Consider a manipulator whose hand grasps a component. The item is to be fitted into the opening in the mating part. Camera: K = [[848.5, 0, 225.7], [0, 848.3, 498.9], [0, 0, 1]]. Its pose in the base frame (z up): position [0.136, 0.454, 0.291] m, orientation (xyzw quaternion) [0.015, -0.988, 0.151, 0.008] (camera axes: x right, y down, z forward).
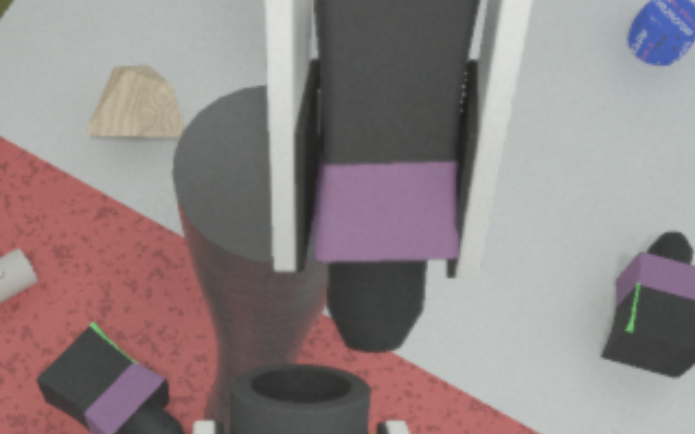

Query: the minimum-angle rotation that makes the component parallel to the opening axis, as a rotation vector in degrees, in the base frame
[2, -2, -2]

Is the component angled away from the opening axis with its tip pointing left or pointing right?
right

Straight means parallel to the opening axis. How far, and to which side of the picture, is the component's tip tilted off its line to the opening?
2° to the right

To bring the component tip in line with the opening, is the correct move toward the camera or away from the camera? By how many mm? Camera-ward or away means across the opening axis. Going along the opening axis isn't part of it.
9.7 mm toward

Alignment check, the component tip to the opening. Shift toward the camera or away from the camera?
toward

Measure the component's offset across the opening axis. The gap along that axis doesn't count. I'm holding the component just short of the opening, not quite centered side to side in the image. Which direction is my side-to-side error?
Rightward.

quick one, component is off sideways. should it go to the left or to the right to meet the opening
to the left

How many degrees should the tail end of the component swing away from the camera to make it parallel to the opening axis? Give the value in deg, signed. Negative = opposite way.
2

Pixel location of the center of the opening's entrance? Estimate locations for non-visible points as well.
(300, 385)

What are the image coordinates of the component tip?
(373, 343)

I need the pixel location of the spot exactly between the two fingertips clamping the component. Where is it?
(378, 234)

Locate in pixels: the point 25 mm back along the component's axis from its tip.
(379, 201)

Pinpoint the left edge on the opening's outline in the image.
(250, 382)

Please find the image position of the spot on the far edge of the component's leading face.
(372, 334)

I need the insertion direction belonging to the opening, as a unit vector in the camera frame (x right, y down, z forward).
[0.00, 0.89, 0.46]

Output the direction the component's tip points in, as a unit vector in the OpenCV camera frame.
[0.04, 0.87, 0.48]

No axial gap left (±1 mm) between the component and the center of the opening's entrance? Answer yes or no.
no

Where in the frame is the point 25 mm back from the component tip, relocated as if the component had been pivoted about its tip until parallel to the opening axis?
(385, 200)

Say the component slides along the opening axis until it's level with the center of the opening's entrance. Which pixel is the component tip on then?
(371, 370)

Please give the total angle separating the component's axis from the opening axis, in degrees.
3
